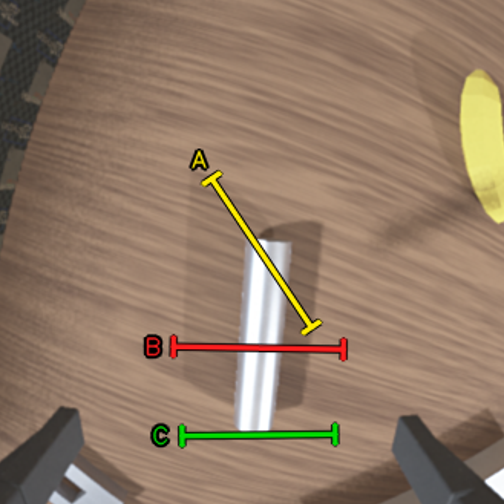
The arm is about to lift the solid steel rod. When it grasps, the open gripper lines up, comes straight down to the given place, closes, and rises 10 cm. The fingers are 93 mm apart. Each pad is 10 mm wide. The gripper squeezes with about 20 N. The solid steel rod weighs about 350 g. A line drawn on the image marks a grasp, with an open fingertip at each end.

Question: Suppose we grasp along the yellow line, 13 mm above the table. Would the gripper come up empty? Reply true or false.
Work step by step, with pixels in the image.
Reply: Open fingertips: (211, 178) and (311, 327)
Way in: clear.
The fingers overlap it by 10 mm from their tips.
They meet a corner or a slope.
That's too steep for friction to hold.
Answer: true
